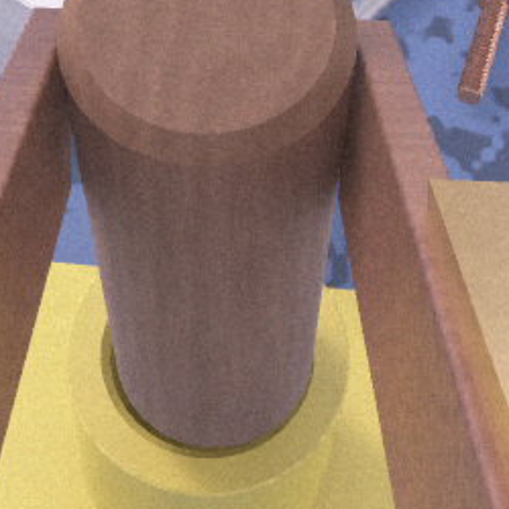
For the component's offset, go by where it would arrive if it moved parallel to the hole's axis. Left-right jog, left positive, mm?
1.0 mm

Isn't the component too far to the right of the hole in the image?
Yes

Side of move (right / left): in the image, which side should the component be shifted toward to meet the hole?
Left

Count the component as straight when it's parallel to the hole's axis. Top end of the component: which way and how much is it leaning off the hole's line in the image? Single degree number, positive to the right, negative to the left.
-2°

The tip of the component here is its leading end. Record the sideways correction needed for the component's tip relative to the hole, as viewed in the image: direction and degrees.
Left, 2°

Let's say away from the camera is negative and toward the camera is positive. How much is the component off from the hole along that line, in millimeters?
+1.0 mm

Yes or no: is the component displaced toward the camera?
Yes

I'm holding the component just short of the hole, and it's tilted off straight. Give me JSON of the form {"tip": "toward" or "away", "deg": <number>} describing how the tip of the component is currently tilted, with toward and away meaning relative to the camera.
{"tip": "away", "deg": 2}
